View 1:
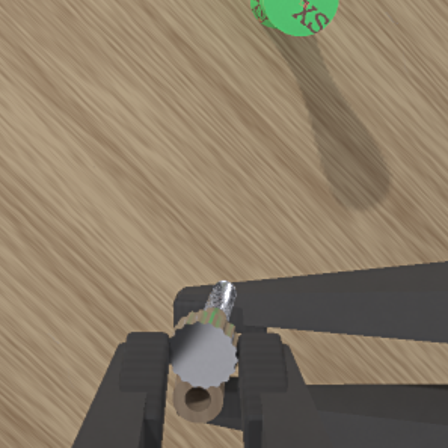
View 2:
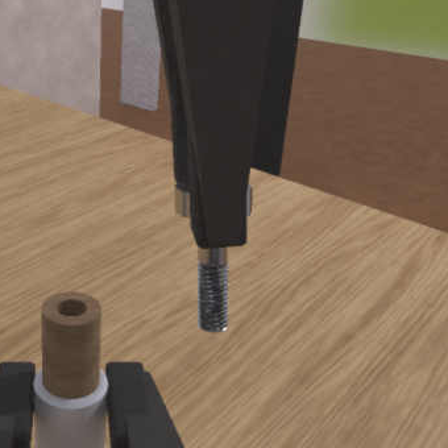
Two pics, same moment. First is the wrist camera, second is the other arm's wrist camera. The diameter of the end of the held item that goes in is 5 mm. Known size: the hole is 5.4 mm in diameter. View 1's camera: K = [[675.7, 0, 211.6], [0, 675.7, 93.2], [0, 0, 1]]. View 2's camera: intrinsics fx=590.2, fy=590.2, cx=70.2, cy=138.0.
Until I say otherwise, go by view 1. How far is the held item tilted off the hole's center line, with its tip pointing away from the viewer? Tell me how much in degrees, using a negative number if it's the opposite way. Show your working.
Tip at (224, 291)
20 mm back along its center line: (205, 343)
If it were straight, that would be at (220, 339)
The difference has a component of 6.8 px away from the viewer
At about 5.55 px/mm, that's 6.8 / 5.55 = 1.2 mm
Its tail end leans asin(1.2 / 20) = 3° that way, so its tip points toward the viewer
So: -3

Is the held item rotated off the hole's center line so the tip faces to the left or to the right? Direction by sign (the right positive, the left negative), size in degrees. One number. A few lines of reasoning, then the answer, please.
Tip at (224, 291)
20 mm back along its center line: (205, 343)
If it were straight, that would be at (220, 339)
The difference has a component of 13.8 px to the left
At about 5.86 px/mm, that's 13.8 / 5.86 = 2.4 mm
Its tail end leans asin(2.4 / 20) = 7° that way, so its tip points to the right
So: 7

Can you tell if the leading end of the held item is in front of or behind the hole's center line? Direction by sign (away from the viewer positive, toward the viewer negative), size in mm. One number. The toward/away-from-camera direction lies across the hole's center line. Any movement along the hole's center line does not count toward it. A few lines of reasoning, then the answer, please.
View 1: tip at (224, 291), hole at (197, 399)
View 2: tip at (212, 326), hole at (71, 307)
Let g be the gap along the axis, d the offset away from view 1's camera, and s the offset to the right in view 1
s ≈ 2.9 mm
In view 1 it looks -20.2 mm out along the axis: 0.52 g + 0.85 d - 0.02 s = -20.2
In view 2 it looks -2.7 mm out along the axis: 0.85 g + 0.07 d - 0.53 s = -2.7
Solving: g = 0.6 mm, d = -24.1 mm
So: -24.1

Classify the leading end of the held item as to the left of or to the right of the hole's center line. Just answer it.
right
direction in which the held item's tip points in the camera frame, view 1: [0.18, -0.16, 0.97]
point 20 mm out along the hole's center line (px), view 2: (72, 201)
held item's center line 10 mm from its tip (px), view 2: (212, 268)
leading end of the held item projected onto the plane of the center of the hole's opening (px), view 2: (212, 328)
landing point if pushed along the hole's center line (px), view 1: (224, 290)
